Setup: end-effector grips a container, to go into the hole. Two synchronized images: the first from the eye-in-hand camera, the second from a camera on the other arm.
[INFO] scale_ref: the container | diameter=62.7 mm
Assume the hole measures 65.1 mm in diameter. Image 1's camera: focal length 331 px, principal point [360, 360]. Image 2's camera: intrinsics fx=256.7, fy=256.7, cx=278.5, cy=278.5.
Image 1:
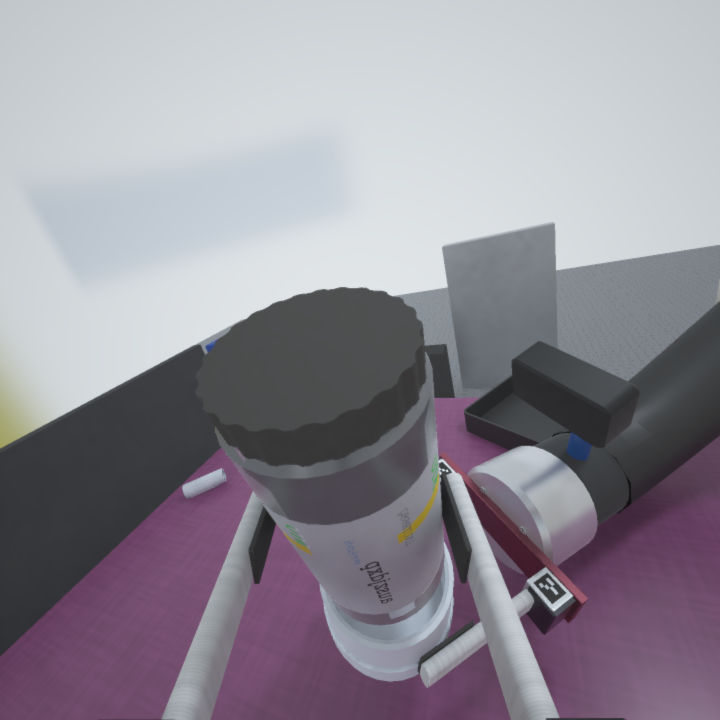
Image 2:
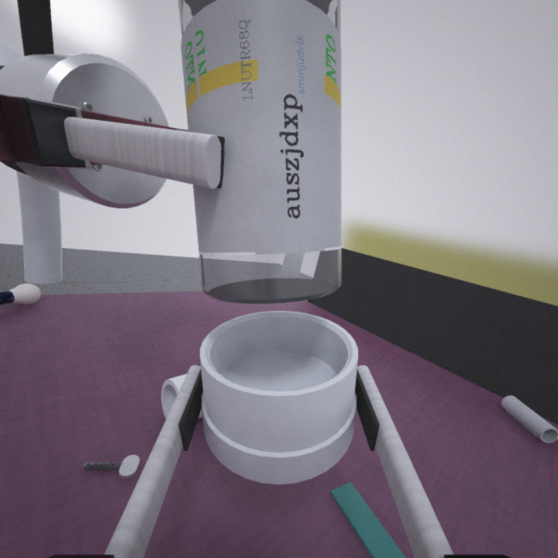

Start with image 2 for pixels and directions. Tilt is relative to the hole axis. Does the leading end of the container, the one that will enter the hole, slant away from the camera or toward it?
toward
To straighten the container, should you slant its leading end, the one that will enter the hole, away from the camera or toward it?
away
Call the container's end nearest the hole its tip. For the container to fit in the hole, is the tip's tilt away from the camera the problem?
No
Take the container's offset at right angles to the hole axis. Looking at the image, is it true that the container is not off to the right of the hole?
Yes
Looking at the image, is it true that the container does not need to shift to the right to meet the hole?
No
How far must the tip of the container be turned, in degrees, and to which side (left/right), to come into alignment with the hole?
2 degrees, left
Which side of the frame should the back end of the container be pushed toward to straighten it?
Right
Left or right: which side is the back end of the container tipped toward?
Left
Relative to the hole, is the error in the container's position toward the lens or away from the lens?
Away from the lens
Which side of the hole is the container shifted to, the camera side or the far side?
The far side, 3 mm.
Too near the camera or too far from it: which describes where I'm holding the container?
Too far from it.
